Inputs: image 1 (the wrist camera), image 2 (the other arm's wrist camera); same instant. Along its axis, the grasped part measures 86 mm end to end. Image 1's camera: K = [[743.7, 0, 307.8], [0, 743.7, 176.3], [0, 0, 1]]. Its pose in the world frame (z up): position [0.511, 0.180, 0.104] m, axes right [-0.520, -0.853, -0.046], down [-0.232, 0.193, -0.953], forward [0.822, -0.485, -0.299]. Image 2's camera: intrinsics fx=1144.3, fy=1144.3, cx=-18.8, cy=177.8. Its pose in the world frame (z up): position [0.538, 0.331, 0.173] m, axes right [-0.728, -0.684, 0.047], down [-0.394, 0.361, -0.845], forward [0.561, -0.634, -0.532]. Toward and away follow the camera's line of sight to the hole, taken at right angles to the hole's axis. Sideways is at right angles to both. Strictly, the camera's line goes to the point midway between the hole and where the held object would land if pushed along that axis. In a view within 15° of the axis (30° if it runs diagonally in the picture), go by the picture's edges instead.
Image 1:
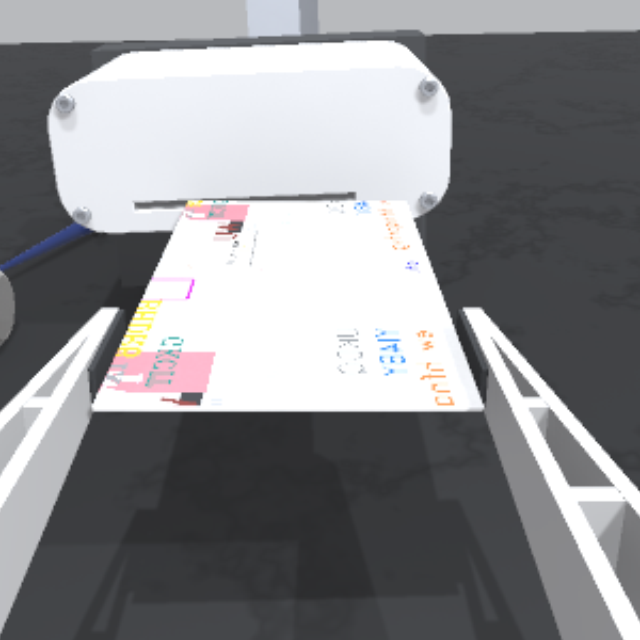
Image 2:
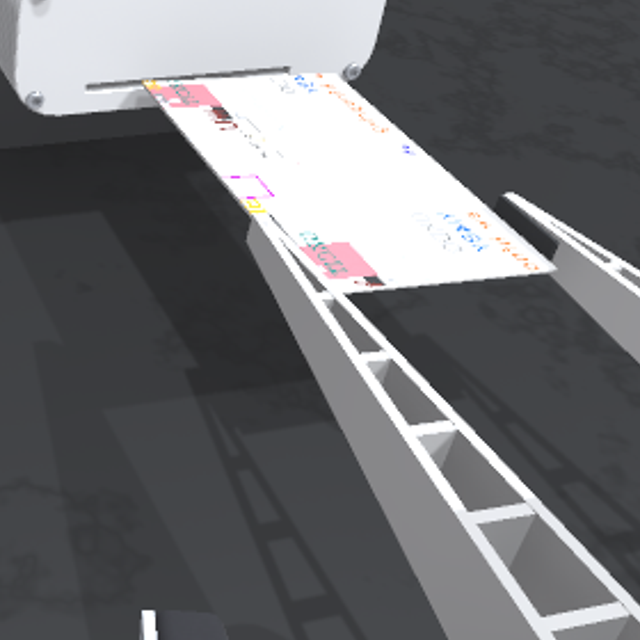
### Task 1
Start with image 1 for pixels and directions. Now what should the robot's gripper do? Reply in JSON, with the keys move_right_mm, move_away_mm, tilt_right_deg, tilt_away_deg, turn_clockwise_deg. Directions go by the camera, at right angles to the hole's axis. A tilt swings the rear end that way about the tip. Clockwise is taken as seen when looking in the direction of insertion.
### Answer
{"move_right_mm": -13.1, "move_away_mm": 2.4, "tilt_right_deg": 0, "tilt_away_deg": 0, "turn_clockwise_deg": -3}
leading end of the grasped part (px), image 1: (297, 202)
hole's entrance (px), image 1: (244, 202)
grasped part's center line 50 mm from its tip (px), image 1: (293, 292)
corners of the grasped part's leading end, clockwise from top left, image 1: (193, 200), (400, 200), (400, 204), (194, 204)
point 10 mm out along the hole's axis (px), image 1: (240, 216)
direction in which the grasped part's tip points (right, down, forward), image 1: [0.00, -0.30, 0.95]
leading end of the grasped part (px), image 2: (240, 78)
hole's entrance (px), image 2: (190, 79)
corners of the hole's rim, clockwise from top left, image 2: (87, 85), (289, 67), (287, 75), (86, 93)
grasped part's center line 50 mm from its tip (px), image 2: (343, 183)
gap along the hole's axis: 1 mm
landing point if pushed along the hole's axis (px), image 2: (238, 76)
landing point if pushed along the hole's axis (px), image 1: (297, 200)
